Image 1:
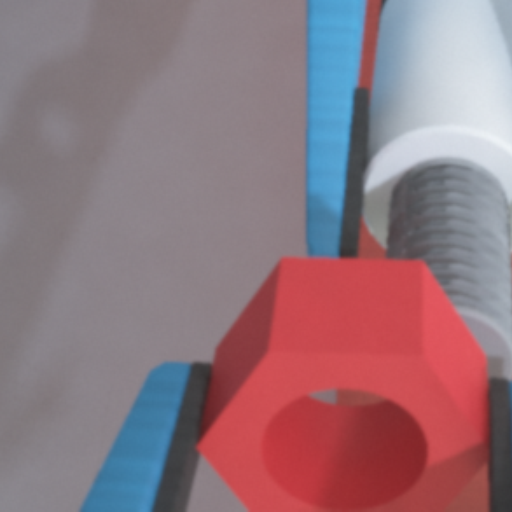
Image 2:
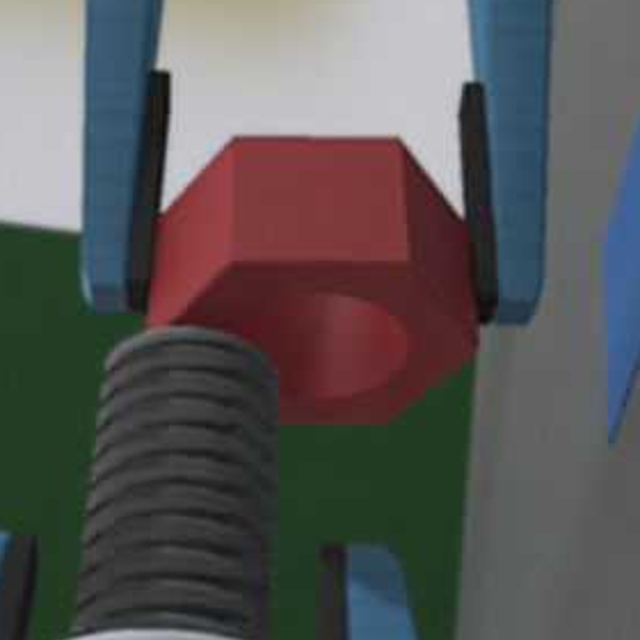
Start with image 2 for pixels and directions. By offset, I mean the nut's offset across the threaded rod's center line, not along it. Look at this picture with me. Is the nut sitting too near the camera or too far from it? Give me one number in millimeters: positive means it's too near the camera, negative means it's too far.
+3 mm
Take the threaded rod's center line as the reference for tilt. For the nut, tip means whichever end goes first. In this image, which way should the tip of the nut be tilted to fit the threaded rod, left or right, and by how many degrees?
Left, 2 degrees
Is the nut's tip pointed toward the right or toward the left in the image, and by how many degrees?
Toward the right, 2°
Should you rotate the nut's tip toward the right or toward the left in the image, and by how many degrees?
Toward the left, 2°
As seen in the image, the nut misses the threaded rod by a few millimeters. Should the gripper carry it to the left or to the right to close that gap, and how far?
To the left, 11 mm
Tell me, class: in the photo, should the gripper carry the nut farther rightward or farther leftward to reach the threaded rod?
It should carry it farther leftward.
